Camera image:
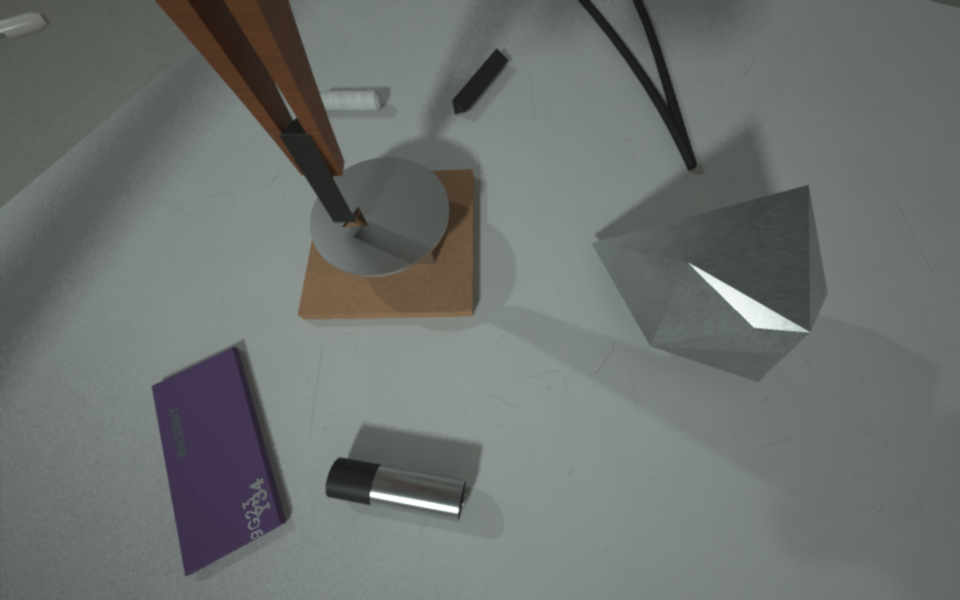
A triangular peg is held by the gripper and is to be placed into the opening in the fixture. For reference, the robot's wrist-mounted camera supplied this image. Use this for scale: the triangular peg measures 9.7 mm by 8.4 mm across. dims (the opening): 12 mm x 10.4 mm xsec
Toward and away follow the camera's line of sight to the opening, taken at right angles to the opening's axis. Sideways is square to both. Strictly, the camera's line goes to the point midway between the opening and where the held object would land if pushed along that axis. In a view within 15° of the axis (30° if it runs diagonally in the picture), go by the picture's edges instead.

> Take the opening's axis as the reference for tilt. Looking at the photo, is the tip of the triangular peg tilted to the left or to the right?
To the left.
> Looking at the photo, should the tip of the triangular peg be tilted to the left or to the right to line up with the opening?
To the right.
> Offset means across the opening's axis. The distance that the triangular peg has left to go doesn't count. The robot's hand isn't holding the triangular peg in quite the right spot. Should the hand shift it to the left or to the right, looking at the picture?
It should shift it to the right.
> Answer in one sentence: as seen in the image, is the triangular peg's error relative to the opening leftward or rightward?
Its error is leftward.
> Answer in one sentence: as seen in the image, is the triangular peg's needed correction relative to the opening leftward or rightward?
Its needed correction is rightward.
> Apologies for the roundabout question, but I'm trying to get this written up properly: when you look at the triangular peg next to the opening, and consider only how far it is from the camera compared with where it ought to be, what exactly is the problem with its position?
It's too close to the camera
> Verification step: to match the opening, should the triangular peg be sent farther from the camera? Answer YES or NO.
YES
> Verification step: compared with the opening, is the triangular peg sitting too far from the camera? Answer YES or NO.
NO
